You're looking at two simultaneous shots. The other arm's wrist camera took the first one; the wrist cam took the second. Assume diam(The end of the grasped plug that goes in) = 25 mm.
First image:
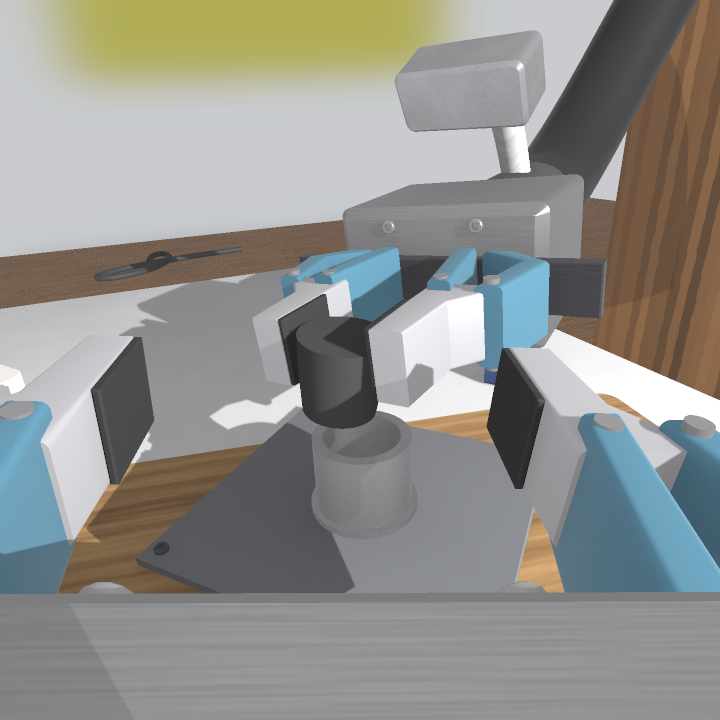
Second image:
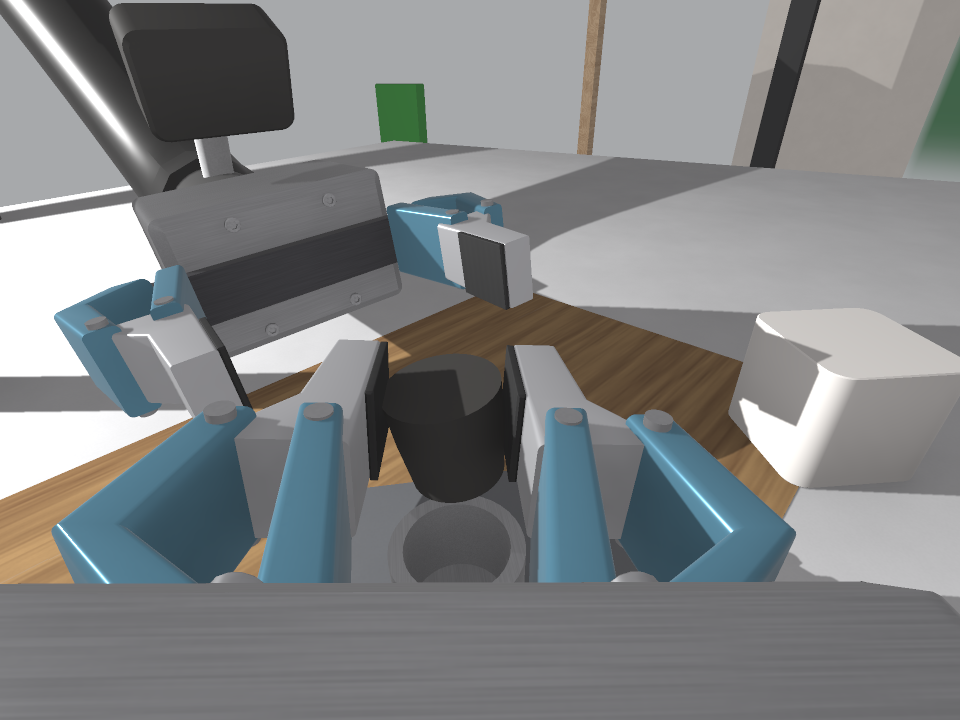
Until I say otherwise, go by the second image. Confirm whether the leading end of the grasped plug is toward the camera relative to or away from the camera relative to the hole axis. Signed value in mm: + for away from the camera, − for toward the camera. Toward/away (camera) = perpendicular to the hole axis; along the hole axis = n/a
+10.1
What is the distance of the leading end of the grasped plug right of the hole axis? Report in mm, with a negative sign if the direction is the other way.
+1.3
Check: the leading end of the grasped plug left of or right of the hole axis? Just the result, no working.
right
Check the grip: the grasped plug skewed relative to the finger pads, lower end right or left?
right
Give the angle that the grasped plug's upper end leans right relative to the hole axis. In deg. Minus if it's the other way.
-7
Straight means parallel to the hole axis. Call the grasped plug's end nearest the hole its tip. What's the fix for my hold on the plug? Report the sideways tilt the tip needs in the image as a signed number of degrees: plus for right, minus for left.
-7°
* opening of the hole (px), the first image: (361, 434)
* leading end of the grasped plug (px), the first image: (339, 406)
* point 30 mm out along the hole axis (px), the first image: (357, 350)
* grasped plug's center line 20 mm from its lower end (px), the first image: (343, 347)
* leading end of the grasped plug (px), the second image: (458, 467)
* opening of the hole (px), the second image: (456, 545)
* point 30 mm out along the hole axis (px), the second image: (451, 448)
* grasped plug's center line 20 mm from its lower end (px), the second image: (443, 399)
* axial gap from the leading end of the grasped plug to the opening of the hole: 15.3 mm
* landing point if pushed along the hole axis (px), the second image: (460, 512)
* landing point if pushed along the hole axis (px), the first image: (342, 449)
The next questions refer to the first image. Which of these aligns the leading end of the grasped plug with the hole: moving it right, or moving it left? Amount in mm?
right, 6.4 mm
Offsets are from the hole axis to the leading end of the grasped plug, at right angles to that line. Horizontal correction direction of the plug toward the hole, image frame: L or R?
R
